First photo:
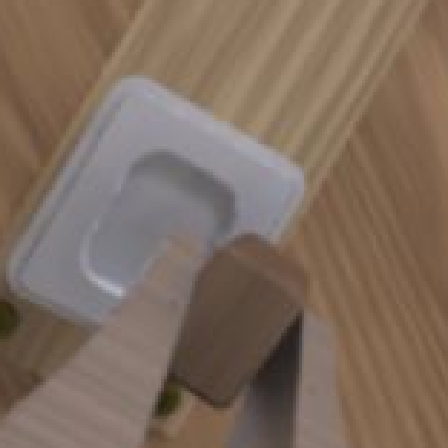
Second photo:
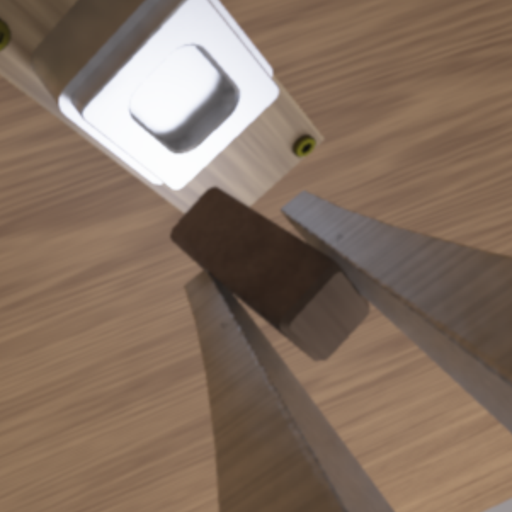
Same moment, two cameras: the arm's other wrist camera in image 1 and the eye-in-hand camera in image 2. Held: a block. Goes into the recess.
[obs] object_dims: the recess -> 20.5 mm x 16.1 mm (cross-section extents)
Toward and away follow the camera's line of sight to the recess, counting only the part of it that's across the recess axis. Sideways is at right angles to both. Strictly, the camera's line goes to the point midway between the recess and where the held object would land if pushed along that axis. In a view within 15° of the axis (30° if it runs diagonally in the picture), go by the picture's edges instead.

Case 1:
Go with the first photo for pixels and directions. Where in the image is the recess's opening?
(161, 232)
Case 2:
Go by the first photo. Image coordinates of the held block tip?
(247, 299)
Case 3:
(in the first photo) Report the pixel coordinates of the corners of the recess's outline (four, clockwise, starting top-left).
(146, 142), (246, 198), (175, 319), (73, 267)
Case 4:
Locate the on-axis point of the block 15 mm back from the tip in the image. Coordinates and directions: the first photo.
(233, 316)
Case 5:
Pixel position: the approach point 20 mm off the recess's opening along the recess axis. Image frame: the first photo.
(161, 254)
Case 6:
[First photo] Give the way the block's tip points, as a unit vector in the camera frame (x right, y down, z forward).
[-0.09, -0.04, 0.99]
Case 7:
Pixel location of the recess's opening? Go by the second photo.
(186, 103)
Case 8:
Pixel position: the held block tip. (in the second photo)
(209, 229)
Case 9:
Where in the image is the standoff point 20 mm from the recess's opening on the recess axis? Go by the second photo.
(252, 164)
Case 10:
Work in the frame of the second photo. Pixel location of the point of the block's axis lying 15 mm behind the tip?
(282, 282)
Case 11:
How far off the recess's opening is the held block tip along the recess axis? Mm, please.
23.3 mm
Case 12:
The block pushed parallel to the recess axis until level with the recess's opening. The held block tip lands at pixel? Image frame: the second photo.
(141, 149)
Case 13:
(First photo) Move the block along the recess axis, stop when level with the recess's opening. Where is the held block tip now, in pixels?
(234, 267)
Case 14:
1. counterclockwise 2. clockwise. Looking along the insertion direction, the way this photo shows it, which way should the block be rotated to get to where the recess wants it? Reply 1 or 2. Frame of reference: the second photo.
1
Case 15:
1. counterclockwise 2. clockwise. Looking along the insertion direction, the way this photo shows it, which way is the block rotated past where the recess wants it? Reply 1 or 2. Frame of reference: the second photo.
2
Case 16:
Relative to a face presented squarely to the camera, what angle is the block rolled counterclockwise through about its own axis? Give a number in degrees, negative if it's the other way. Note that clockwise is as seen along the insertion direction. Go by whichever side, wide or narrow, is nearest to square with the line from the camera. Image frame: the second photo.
-6
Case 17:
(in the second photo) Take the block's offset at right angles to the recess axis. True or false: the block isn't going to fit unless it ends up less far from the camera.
True
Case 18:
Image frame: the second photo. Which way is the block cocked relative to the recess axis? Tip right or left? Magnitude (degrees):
11 degrees left
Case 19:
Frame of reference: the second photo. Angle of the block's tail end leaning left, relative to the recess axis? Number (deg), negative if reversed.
-11
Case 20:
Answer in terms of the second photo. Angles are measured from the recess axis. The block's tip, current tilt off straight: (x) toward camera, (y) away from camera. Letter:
y
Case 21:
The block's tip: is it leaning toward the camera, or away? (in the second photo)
away
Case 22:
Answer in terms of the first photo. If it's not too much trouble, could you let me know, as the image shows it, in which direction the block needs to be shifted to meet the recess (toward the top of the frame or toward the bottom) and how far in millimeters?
Toward the top of the frame, 5.6 mm
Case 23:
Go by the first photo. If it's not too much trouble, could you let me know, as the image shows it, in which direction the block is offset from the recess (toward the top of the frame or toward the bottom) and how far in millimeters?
Toward the bottom of the frame, 5.6 mm
